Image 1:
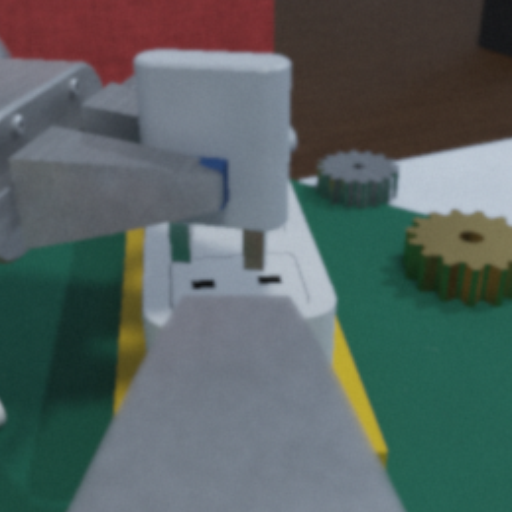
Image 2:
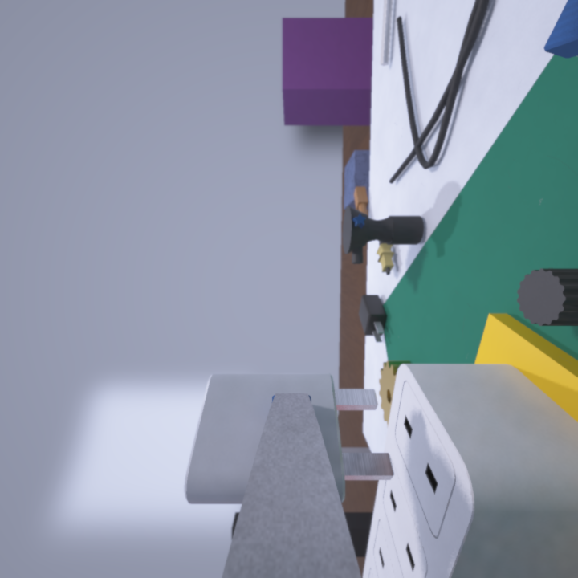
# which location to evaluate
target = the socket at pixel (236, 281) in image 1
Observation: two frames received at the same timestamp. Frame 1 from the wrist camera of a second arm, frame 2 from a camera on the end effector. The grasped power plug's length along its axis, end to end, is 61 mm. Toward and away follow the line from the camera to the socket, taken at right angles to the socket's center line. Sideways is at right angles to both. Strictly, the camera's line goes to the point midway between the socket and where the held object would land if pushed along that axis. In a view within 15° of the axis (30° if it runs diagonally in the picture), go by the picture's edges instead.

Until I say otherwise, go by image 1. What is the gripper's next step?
Turn the grasped power plug 19 degrees counterclockwise, as seen from its rear end. Shift the grasped power plug 5.4 mm right and 18.1 mm farther from the camera. Then push it straight in.
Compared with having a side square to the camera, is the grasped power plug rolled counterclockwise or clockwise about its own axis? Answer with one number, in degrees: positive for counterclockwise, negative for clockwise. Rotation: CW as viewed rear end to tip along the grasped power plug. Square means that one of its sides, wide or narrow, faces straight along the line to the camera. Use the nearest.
-16
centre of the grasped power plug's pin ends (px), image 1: (218, 264)
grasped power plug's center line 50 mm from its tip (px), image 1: (212, 100)
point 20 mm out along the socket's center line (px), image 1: (235, 228)
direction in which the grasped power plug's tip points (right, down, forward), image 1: [0.02, 0.88, 0.48]
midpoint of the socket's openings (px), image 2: (418, 450)
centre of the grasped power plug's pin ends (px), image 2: (382, 430)
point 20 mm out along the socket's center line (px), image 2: (366, 450)
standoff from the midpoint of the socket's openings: 17.7 mm
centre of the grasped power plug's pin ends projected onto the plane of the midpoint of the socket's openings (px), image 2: (435, 430)
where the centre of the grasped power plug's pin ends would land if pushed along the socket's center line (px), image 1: (220, 313)
